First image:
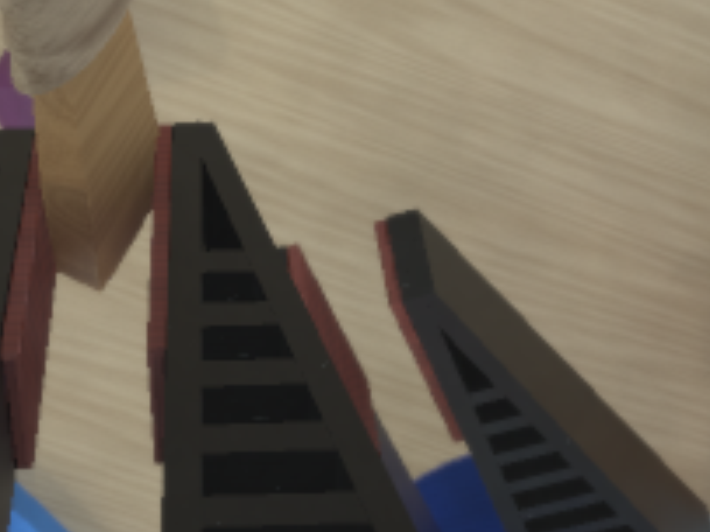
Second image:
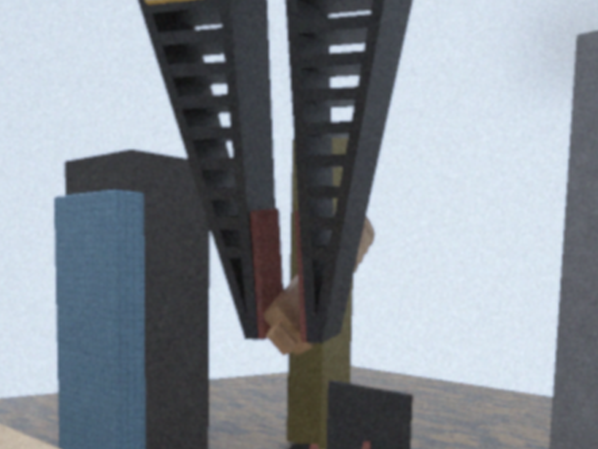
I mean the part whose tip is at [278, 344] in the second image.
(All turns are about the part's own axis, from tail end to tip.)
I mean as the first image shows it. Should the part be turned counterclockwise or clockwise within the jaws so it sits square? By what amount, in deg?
counterclockwise, 29 deg
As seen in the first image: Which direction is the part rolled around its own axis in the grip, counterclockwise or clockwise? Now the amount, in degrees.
clockwise, 29 deg
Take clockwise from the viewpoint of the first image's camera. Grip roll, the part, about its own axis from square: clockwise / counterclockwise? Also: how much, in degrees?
clockwise, 29 deg
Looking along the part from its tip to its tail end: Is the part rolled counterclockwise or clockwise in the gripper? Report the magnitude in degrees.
counterclockwise, 29 deg
